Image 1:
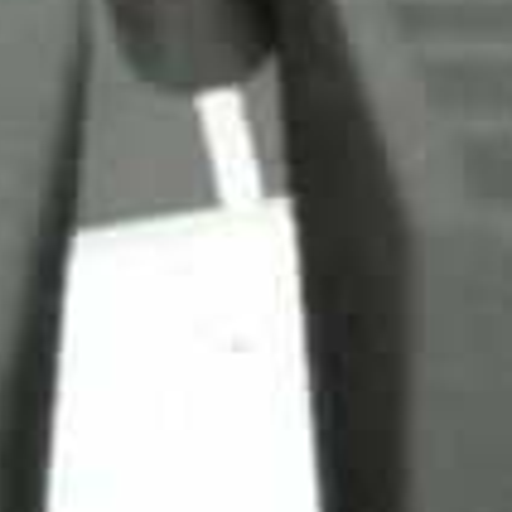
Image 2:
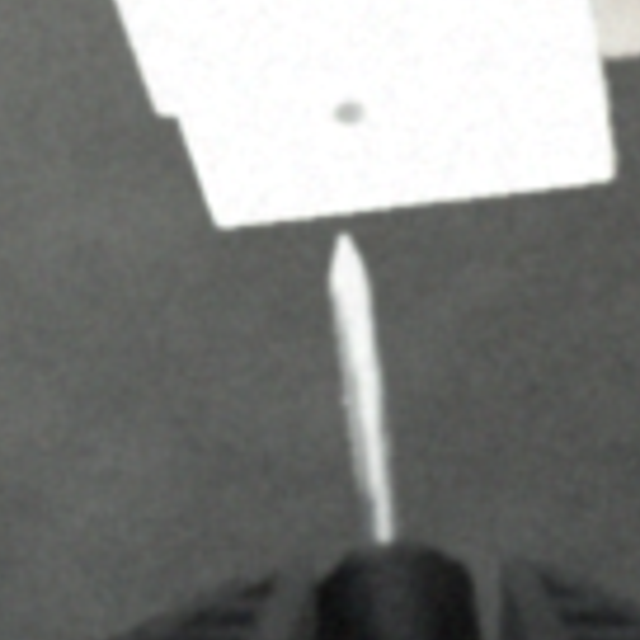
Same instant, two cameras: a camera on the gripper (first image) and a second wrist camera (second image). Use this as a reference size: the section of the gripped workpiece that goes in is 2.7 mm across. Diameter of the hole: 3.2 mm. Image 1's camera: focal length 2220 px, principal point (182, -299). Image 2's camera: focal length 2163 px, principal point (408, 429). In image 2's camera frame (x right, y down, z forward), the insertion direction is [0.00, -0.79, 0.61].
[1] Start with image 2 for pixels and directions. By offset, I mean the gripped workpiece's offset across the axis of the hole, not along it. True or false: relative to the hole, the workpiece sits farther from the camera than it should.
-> True

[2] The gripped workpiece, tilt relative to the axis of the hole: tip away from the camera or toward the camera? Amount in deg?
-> Toward, 9°

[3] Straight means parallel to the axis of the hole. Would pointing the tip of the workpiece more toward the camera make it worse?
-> Yes

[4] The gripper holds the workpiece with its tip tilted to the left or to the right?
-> The tip is tilted to the left.

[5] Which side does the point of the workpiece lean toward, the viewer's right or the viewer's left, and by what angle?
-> The viewer's left, 8°

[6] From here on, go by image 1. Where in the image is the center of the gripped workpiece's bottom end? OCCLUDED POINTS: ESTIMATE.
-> (246, 218)

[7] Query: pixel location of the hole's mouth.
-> (237, 359)

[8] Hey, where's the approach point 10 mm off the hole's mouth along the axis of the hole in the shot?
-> (240, 325)

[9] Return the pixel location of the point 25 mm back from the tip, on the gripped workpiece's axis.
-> (207, 55)

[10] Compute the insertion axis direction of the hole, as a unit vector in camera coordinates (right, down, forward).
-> [0.00, 0.50, 0.86]

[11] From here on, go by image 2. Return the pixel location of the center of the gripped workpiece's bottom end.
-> (342, 235)

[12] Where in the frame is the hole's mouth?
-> (350, 113)

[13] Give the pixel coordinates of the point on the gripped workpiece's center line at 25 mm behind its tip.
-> (384, 534)

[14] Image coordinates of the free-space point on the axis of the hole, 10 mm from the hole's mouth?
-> (347, 215)

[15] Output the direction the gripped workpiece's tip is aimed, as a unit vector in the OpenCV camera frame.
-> [-0.13, -0.87, 0.47]

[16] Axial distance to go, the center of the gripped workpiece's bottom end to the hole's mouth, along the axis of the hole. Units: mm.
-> 2.5 mm

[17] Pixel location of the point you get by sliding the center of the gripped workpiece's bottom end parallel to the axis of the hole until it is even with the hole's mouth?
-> (343, 211)

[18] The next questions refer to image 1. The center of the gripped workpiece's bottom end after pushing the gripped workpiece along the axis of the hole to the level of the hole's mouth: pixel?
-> (245, 228)
